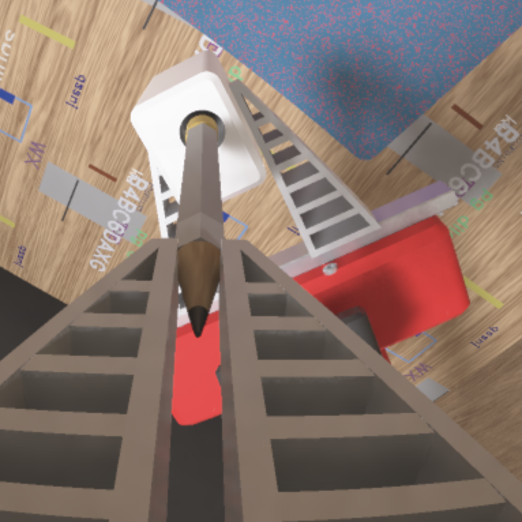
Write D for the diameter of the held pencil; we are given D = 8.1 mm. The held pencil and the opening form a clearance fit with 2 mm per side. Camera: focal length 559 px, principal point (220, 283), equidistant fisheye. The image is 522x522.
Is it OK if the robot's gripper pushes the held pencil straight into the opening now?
Yes. It's lined up and straight, so push it straight in.
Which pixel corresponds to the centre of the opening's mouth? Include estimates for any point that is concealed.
(202, 132)
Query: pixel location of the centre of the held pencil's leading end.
(202, 129)
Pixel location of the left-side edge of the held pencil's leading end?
(190, 129)
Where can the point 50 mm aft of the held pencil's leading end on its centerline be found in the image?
(200, 199)
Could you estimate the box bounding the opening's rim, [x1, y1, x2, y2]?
[179, 109, 225, 153]
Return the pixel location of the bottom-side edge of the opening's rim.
(202, 154)
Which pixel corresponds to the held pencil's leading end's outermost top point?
(202, 118)
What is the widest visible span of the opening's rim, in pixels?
46 px
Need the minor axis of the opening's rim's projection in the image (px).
44 px
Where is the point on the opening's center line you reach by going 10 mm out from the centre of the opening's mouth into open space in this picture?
(201, 142)
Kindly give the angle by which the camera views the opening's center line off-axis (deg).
14 degrees
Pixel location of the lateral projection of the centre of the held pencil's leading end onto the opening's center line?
(202, 132)
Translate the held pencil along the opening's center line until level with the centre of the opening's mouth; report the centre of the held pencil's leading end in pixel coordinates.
(202, 129)
